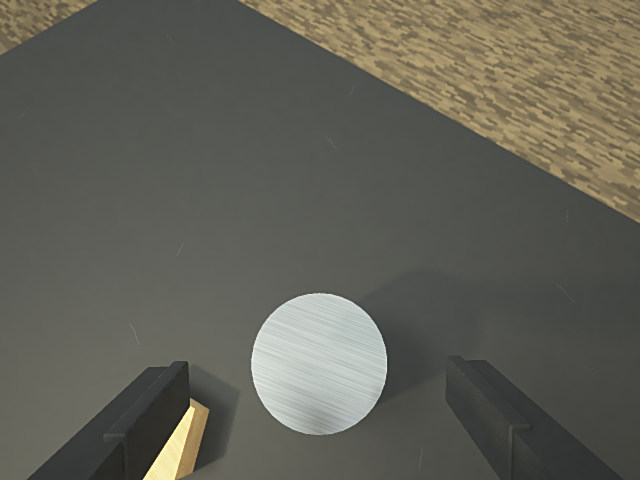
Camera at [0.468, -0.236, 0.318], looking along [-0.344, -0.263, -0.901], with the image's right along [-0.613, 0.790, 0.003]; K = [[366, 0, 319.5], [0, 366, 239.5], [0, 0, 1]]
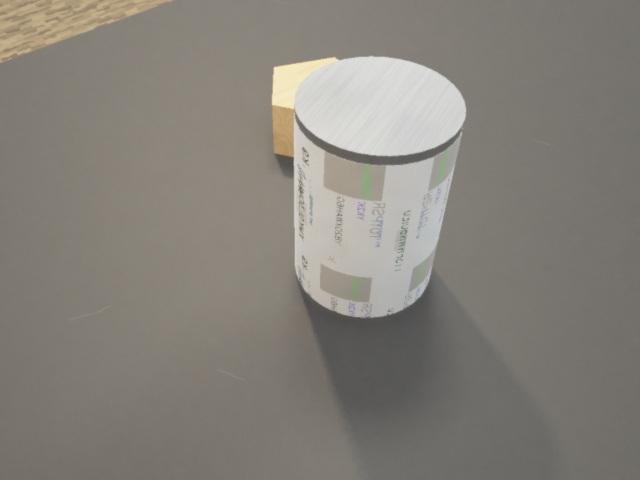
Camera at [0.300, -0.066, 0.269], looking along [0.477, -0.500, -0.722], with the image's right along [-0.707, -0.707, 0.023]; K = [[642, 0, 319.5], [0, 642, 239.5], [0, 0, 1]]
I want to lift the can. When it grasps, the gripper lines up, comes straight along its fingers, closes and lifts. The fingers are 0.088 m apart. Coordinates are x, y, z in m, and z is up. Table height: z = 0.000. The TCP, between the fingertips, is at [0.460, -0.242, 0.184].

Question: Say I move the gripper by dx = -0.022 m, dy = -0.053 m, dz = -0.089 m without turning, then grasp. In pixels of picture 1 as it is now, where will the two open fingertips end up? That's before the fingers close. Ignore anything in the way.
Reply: [201, 309] and [343, 307]

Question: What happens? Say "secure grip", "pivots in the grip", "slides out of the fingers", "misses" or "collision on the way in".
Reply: collision on the way in

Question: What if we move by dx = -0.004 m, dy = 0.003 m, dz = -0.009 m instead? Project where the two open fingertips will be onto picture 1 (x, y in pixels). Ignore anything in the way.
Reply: [212, 383] and [450, 378]

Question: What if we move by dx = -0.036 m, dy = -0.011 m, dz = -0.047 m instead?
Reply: [256, 316] and [431, 312]
